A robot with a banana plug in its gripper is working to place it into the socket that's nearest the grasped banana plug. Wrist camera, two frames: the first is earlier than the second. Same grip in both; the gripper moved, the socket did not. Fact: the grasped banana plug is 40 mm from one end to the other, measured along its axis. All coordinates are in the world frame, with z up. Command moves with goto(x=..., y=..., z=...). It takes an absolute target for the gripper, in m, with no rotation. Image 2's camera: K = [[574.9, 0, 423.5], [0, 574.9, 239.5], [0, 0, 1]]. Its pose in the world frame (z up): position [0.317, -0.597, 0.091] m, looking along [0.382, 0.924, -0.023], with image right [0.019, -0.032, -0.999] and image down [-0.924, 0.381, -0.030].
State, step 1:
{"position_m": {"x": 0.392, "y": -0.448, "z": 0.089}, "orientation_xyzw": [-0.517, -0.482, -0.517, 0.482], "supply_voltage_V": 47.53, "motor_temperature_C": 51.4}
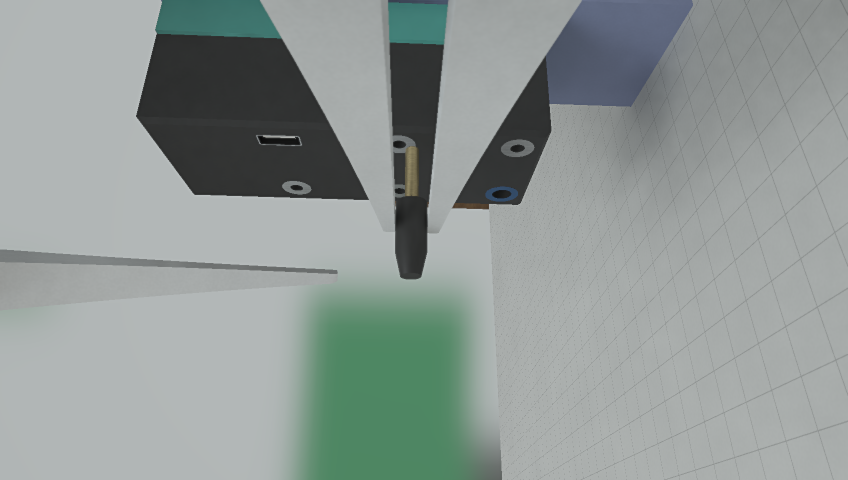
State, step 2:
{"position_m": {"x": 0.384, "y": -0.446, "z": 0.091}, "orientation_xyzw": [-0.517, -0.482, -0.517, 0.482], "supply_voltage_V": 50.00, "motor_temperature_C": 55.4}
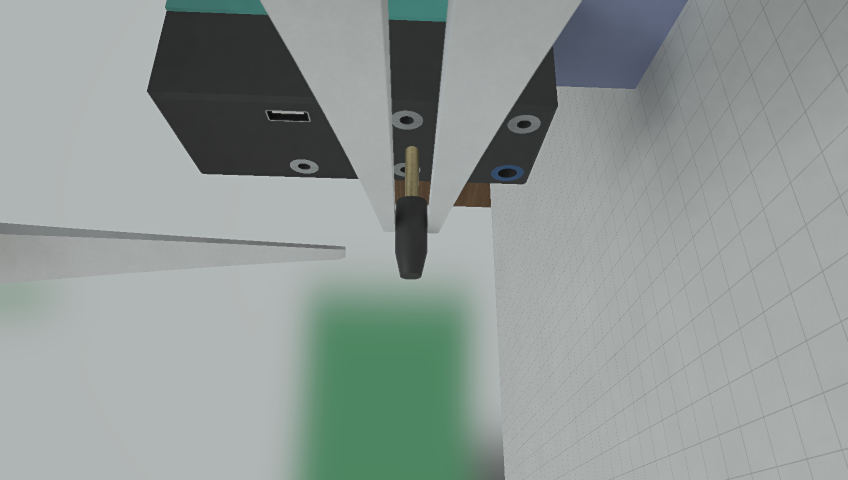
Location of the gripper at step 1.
{"x": 0.392, "y": -0.448, "z": 0.089}

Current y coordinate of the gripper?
-0.446
